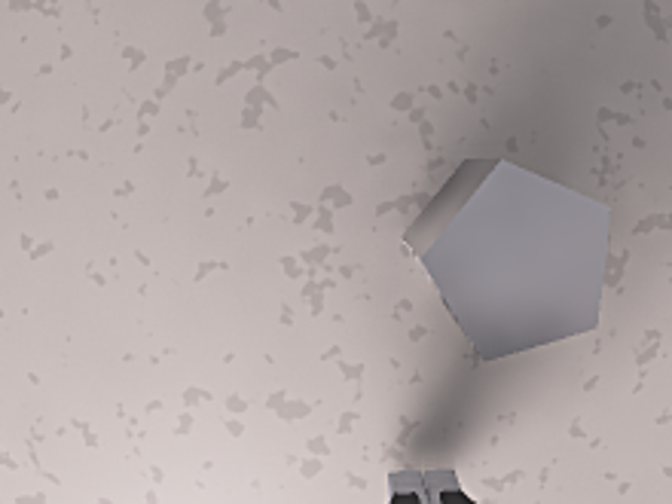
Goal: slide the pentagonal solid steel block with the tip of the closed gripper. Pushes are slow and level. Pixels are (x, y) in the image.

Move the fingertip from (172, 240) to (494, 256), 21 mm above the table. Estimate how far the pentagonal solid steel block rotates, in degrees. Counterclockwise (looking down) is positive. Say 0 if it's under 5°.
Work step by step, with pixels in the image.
In the image, it goes mostly right.
The center of mass is at (503, 251). Projected to the push's height, it's at (510, 255).
The push's line passes through the center of mass.
Pushing right, through the center of mass, slides it with almost no turn.
Answer: 0
